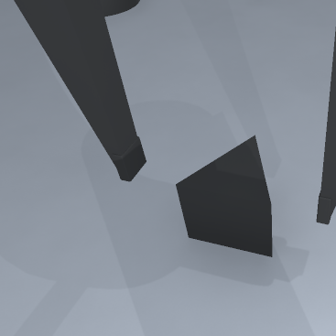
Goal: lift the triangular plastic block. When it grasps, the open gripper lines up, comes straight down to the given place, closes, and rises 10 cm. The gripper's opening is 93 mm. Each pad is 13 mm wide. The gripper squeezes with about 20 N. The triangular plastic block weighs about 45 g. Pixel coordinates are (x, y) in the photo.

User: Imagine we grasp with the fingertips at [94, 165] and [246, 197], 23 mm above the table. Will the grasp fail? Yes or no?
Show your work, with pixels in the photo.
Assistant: Way in: a finger hits the triangular plastic block at [249, 184].
Answer: Yes
